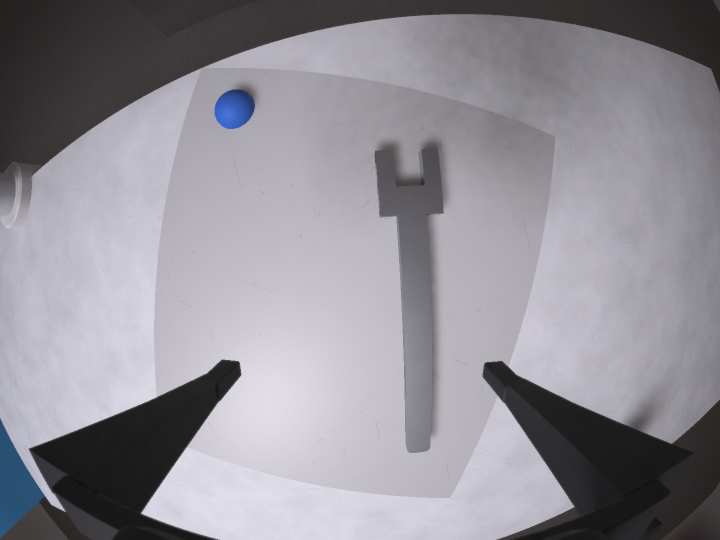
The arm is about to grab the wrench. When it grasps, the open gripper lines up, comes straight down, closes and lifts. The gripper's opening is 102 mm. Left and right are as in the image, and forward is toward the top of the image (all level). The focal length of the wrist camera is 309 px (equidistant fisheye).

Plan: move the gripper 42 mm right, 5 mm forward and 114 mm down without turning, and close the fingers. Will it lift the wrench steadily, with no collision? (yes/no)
yes

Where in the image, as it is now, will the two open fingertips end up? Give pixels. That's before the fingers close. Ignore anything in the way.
(349, 300) and (479, 300)

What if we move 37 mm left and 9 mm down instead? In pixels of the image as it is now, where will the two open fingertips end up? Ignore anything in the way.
(180, 353) and (394, 365)

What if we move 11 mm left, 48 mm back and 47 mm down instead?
(261, 405) and (427, 409)
